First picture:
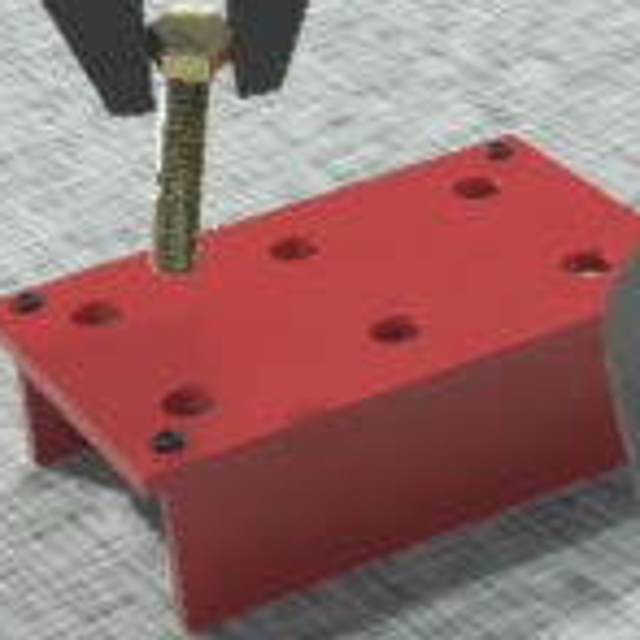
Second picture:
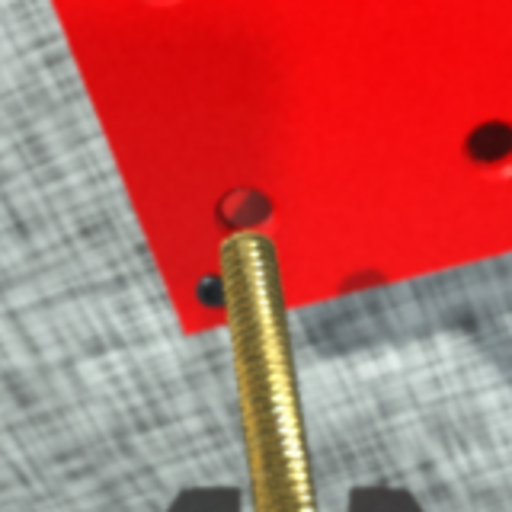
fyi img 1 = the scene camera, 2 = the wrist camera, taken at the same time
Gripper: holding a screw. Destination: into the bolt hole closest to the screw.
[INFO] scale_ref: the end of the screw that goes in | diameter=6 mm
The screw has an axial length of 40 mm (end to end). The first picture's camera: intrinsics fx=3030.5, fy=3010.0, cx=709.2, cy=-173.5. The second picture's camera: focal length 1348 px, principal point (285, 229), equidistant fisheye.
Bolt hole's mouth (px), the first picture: (190, 401)
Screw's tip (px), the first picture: (173, 262)
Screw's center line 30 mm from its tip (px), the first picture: (186, 87)
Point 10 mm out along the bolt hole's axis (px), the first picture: (181, 331)
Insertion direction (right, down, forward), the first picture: [0.07, 0.94, 0.32]
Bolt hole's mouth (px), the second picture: (247, 216)
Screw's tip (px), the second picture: (247, 248)
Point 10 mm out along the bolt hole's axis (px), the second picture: (244, 260)
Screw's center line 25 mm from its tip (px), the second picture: (278, 456)
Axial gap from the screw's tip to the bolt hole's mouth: 17.1 mm
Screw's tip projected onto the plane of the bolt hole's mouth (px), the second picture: (251, 173)
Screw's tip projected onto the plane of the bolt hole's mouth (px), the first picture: (189, 380)
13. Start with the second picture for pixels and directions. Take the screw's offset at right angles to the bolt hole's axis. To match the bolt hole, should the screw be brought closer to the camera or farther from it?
Farther
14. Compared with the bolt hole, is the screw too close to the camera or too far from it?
Too close
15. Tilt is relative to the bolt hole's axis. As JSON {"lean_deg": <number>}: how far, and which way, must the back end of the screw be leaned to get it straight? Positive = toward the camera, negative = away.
{"lean_deg": 20}
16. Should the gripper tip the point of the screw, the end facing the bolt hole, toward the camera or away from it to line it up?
Away from it
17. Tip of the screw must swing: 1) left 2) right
2
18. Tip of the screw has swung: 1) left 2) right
1
